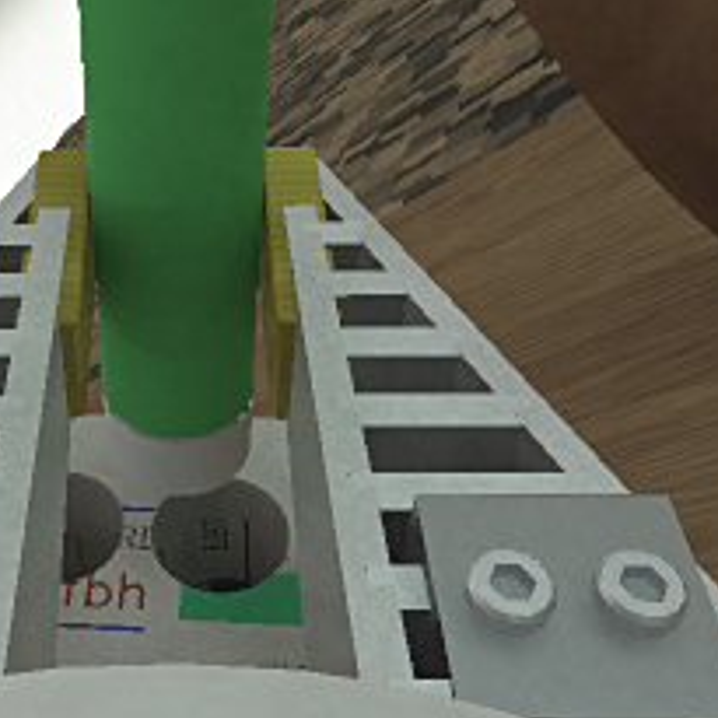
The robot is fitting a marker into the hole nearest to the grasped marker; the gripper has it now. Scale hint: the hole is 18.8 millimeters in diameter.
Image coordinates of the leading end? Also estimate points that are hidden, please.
(178, 443)
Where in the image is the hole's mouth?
(219, 532)
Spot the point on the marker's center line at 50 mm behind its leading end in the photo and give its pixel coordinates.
(175, 119)
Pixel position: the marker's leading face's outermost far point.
(176, 396)
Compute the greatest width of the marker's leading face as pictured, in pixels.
127 px
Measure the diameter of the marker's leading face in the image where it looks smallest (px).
98 px
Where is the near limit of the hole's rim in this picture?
(224, 593)
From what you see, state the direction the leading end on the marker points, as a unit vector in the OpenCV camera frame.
[0.04, 0.78, 0.63]
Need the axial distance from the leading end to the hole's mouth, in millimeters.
15.9 mm
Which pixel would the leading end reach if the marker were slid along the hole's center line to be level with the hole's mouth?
(183, 519)
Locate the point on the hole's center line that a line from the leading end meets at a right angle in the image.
(216, 455)
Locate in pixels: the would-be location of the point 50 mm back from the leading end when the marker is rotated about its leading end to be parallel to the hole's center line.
(155, 119)
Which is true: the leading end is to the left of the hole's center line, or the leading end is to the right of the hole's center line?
left
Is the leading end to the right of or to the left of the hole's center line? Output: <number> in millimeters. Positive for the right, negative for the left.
-4.8
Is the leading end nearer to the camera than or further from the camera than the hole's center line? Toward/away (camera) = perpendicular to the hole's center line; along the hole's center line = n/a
further
